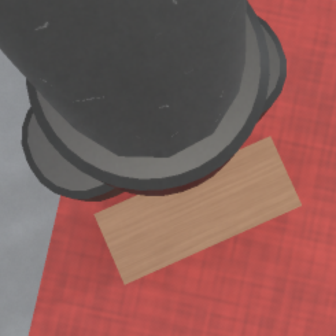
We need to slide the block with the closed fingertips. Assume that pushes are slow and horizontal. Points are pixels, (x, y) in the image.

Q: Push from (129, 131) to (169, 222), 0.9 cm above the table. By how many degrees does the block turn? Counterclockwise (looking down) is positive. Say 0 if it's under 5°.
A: 25
